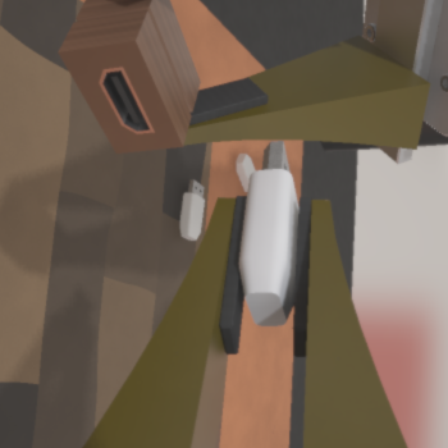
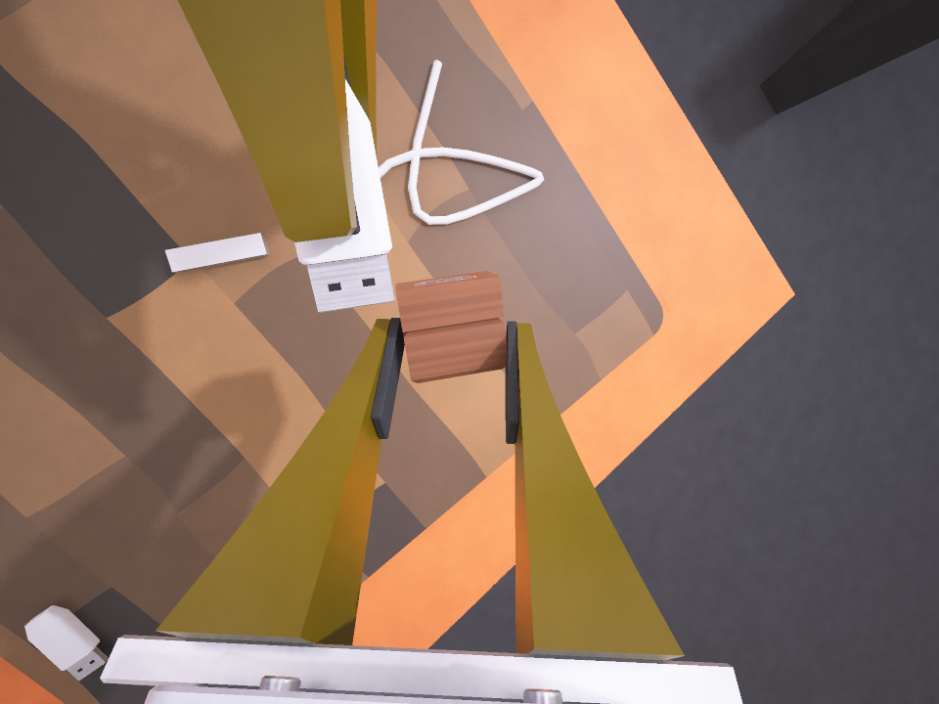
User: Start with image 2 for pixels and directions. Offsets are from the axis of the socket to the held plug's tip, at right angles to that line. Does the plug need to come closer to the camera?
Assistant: No.

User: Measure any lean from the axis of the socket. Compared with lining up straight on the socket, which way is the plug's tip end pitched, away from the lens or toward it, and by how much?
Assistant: Away from the lens, 2°

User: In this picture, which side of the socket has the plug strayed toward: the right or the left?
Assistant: It has strayed toward the left.

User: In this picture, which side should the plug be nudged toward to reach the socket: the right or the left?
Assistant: It should be nudged toward the right.

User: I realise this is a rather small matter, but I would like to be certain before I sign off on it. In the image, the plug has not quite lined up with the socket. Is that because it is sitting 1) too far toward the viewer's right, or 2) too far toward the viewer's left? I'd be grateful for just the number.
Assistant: 2
